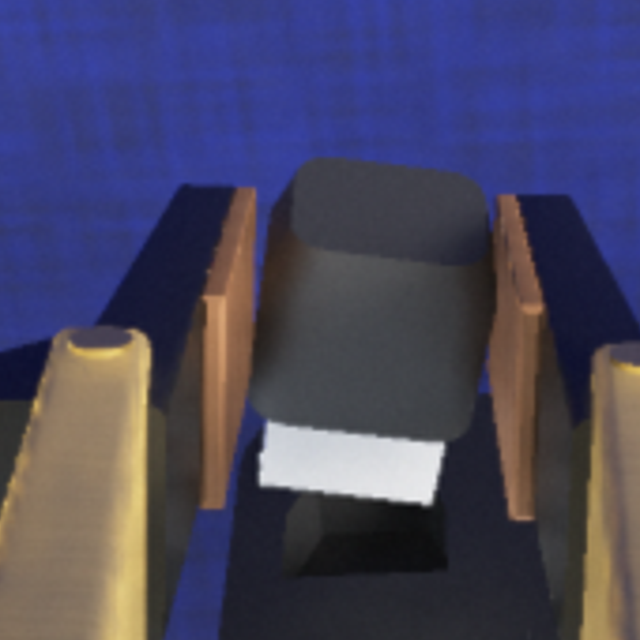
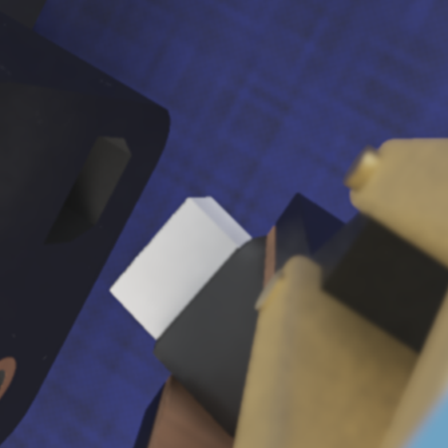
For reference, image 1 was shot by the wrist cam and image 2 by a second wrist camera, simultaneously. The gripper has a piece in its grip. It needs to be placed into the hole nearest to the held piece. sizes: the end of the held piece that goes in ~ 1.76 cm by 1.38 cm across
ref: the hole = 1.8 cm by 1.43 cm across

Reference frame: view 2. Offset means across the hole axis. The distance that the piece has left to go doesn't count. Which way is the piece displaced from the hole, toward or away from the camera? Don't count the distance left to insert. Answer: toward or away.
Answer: toward
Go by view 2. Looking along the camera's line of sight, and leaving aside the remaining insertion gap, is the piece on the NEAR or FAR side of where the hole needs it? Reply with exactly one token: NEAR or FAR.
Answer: NEAR
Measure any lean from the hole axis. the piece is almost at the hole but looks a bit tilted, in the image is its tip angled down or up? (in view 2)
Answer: its tip is angled up.
